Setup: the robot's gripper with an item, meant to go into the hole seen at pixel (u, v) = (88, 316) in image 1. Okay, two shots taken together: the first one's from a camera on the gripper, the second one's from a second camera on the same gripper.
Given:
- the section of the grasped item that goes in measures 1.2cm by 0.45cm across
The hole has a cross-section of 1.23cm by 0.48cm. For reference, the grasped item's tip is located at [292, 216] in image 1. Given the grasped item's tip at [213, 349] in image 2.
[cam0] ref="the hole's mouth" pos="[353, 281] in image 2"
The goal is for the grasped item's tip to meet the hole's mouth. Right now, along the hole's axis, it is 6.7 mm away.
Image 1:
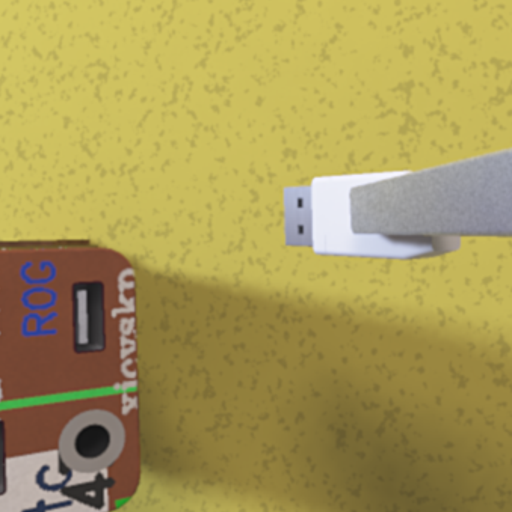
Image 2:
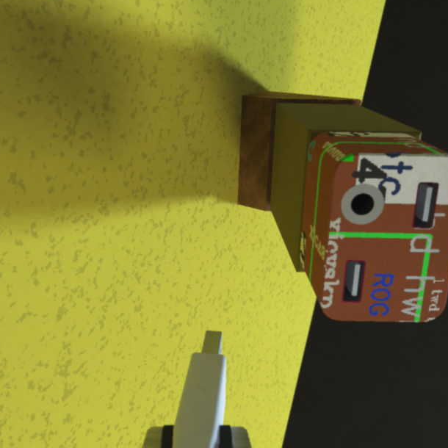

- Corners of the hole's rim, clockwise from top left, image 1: [73, 284], [101, 282], [103, 348], [75, 351]
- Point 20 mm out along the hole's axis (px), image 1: [117, 326]
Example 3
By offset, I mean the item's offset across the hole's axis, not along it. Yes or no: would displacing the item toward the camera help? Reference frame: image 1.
Yes
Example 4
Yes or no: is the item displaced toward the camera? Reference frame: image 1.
No
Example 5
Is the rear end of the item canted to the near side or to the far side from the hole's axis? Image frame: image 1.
Far side
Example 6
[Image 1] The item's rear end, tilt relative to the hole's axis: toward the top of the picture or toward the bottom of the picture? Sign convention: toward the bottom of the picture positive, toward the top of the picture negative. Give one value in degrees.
1
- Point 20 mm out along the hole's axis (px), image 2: [379, 322]
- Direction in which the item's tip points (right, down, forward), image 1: [-0.68, -0.03, 0.73]
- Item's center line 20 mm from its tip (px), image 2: [204, 399]
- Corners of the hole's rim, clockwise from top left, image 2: [347, 261], [364, 261], [359, 301], [343, 300]
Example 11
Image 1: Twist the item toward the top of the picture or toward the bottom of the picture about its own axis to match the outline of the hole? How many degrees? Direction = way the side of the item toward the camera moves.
Up, 1°
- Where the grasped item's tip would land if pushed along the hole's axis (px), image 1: [278, 217]
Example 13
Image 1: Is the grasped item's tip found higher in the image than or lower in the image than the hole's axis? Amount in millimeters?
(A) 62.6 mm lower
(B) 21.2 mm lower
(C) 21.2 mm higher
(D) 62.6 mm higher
C
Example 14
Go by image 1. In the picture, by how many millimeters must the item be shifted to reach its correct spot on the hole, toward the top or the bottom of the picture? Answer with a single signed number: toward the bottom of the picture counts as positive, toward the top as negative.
+21.2 mm
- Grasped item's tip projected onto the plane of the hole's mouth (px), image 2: [213, 335]
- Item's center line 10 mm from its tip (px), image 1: [322, 216]
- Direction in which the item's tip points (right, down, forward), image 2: [0.13, -0.22, 0.97]
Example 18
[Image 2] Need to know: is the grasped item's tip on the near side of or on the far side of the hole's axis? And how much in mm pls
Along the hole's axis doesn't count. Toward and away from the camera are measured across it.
Far side, 4.7 mm
